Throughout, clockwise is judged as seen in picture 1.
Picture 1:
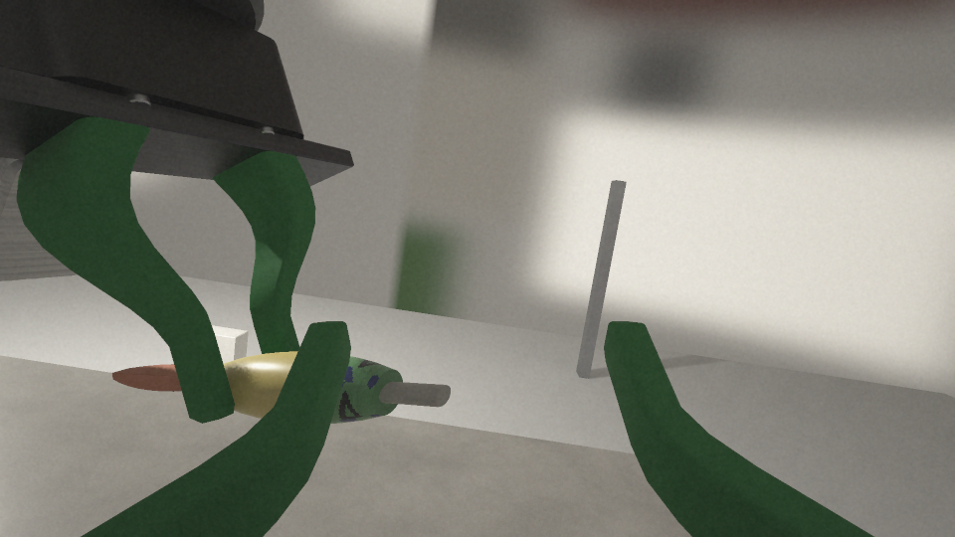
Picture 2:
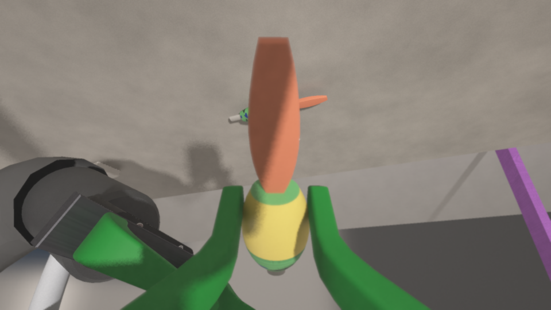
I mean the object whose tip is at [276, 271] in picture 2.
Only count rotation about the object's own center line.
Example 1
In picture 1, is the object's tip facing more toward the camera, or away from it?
toward

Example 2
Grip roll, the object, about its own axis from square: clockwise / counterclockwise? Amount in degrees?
counterclockwise, 1°
